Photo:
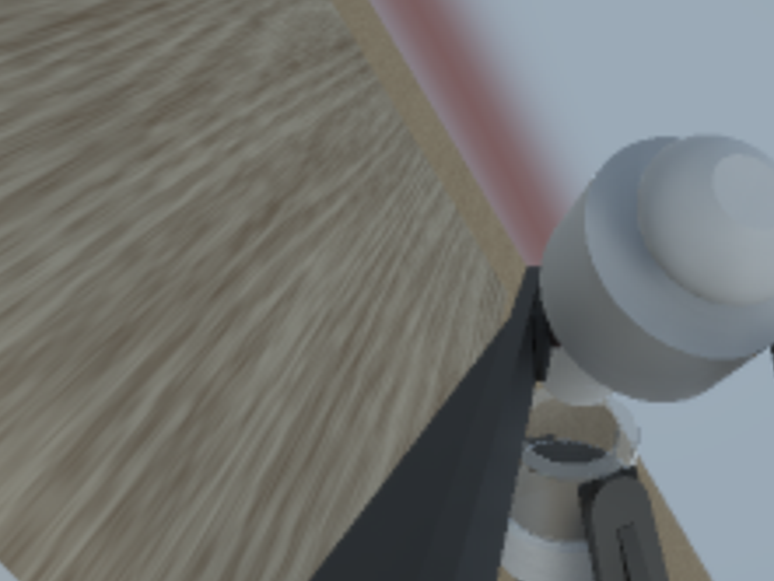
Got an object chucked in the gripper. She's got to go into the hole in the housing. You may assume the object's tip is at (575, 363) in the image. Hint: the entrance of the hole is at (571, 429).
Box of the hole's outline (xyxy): [522, 396, 618, 464]
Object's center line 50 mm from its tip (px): (712, 229)
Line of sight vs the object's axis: 29.6°
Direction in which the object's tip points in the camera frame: [-0.38, 0.48, 0.79]
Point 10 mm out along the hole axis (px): (574, 385)
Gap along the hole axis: 14.6 mm
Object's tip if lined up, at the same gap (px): (576, 364)
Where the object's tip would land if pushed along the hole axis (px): (569, 427)
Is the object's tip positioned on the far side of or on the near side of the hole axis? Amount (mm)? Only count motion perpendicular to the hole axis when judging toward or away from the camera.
Far side, 0.3 mm
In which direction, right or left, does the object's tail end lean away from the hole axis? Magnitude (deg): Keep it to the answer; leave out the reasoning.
Right, 19.1°
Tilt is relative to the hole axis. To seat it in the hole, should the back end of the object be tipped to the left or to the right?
left
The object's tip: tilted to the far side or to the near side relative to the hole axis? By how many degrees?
Far side, 27.4°
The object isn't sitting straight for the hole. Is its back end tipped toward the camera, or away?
Toward
